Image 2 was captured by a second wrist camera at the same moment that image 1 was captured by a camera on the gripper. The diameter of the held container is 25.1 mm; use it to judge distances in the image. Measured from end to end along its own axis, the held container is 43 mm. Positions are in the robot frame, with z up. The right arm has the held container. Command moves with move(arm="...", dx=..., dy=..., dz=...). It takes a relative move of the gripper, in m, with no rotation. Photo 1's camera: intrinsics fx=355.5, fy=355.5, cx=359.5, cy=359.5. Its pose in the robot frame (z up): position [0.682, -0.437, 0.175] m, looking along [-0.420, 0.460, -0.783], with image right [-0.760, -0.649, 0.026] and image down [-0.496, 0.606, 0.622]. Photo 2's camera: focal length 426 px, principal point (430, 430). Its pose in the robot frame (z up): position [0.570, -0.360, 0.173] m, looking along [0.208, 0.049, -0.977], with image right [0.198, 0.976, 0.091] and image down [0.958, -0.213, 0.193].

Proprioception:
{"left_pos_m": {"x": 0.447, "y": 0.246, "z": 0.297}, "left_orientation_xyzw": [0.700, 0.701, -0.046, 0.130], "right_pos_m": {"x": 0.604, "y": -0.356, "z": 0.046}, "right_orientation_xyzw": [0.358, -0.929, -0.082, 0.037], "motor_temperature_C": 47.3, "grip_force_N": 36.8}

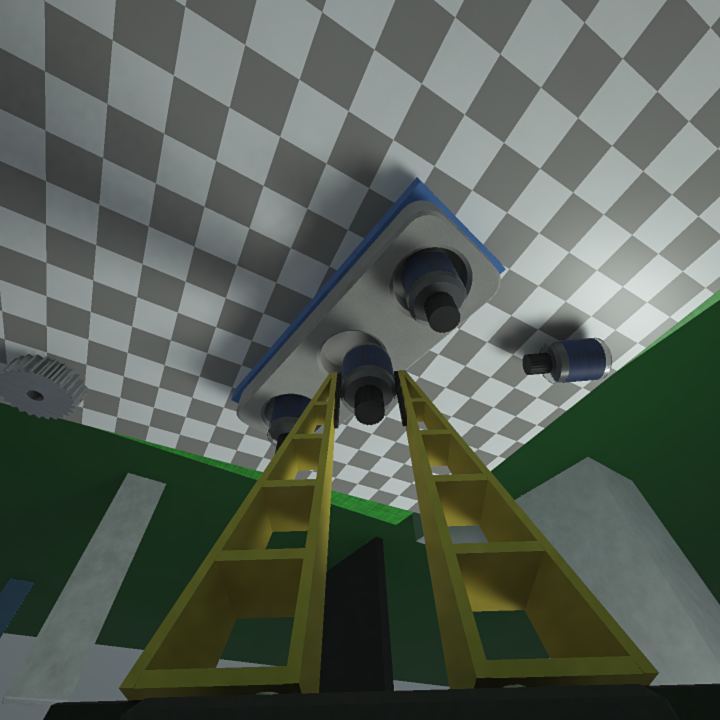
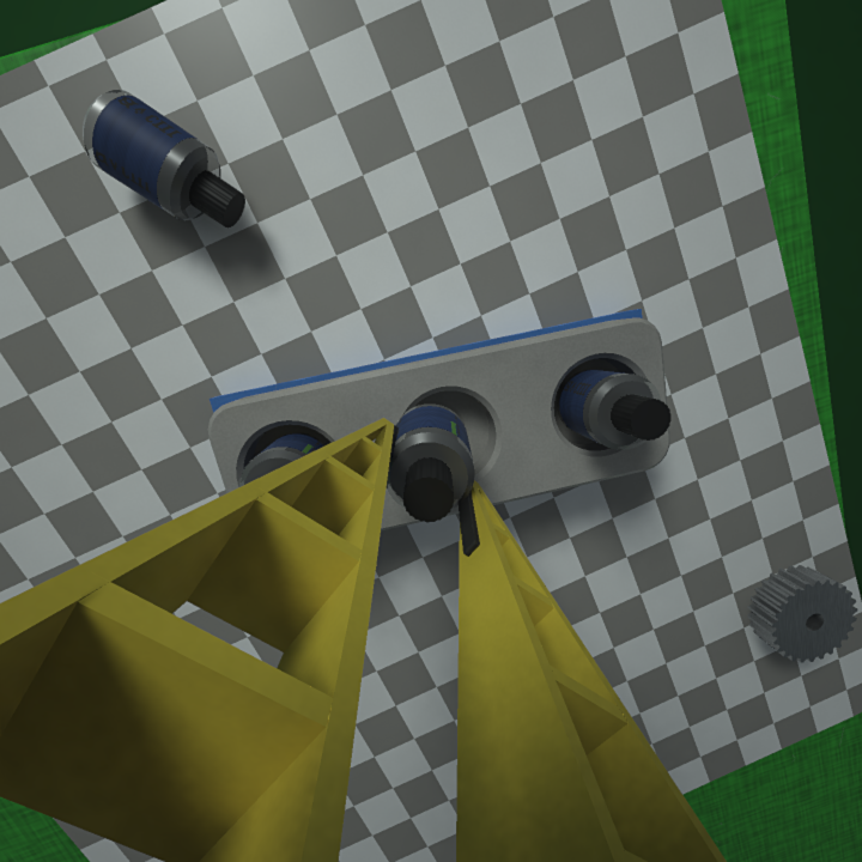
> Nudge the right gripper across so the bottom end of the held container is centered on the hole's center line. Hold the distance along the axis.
move(arm="right", dx=0.004, dy=0.007, dz=0.000)
